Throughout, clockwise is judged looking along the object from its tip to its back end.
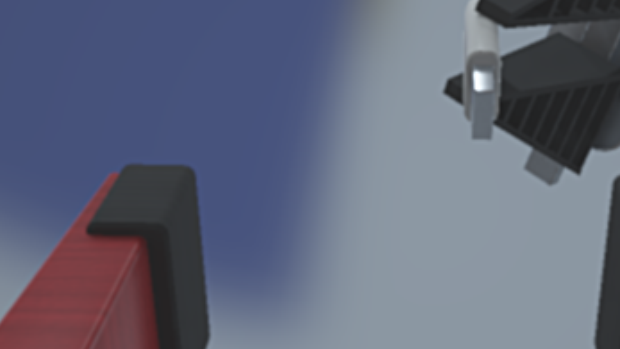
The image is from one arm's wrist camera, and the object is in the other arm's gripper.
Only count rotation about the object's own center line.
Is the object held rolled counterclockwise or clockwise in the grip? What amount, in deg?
18° counterclockwise

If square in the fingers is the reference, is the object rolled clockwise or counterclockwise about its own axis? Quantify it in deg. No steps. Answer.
18° counterclockwise
